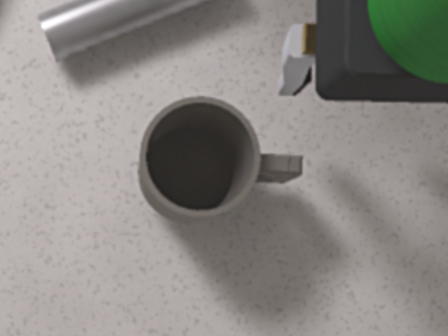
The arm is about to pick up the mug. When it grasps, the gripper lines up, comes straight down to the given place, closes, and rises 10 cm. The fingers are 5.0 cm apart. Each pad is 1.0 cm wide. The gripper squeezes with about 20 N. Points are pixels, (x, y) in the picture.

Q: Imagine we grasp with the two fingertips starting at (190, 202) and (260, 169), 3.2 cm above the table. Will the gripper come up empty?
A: Yes.
